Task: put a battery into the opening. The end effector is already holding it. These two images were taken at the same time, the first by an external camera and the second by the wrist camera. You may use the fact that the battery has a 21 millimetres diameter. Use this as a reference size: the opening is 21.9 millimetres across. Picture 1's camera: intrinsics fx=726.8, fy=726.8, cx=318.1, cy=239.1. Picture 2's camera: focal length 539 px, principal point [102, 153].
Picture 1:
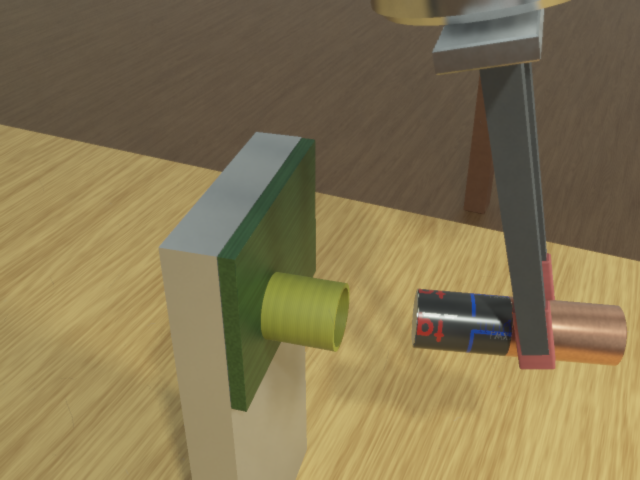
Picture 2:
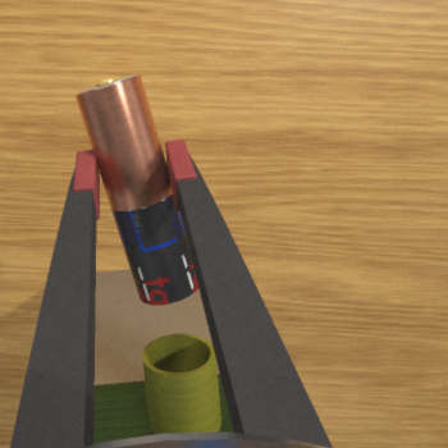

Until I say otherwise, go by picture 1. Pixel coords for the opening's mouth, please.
[341, 317]

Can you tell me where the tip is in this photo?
[414, 318]

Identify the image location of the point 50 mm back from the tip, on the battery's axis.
[558, 330]

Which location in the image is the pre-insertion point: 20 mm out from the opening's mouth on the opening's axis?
[395, 326]

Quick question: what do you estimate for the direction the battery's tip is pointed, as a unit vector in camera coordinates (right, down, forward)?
[-1.00, -0.08, 0.06]

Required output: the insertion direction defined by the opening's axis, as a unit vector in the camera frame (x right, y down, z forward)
[-0.96, -0.14, 0.23]

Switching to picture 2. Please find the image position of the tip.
[170, 289]

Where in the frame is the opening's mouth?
[178, 353]

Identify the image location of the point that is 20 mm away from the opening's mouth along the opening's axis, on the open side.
[173, 300]

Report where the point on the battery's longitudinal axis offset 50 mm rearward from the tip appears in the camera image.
[126, 145]

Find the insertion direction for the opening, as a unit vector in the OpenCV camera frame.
[0.12, 0.97, 0.21]

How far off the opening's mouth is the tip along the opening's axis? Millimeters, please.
26.3 mm

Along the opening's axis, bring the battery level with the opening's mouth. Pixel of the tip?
[177, 361]

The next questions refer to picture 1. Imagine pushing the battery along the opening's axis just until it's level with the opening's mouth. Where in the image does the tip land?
[342, 305]

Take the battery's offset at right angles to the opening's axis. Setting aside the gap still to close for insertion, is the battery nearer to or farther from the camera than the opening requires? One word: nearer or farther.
nearer

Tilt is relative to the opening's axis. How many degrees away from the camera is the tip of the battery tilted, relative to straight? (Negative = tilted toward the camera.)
-10°

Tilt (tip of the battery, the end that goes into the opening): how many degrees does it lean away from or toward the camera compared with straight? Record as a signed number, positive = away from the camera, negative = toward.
-10°

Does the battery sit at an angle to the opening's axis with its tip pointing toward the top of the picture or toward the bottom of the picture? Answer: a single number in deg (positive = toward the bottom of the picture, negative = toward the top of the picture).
+5

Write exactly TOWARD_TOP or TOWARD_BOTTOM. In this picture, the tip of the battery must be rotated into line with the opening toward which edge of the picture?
TOWARD_TOP

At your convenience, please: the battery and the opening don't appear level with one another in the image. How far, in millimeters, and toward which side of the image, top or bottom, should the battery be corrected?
Toward the bottom, 4.1 mm

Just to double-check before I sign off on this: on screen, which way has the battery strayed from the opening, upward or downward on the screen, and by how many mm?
Upward, 4.1 mm

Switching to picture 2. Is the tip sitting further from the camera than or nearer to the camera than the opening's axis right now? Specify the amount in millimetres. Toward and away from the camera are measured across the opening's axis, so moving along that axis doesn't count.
Nearer, 4.7 mm
